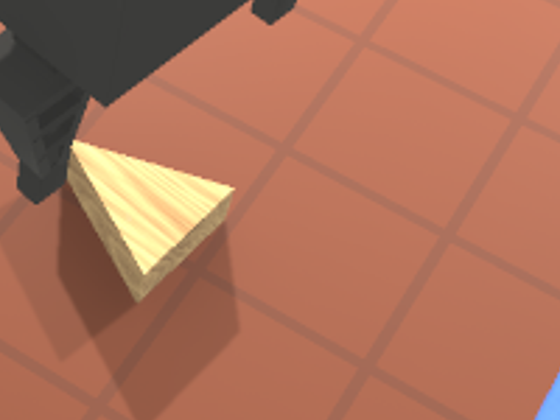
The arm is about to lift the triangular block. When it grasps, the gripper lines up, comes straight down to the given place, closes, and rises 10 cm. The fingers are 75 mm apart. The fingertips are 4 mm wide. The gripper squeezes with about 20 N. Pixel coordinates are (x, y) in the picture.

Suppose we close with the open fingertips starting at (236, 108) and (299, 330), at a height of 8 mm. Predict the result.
The fingers miss it, and close on air.
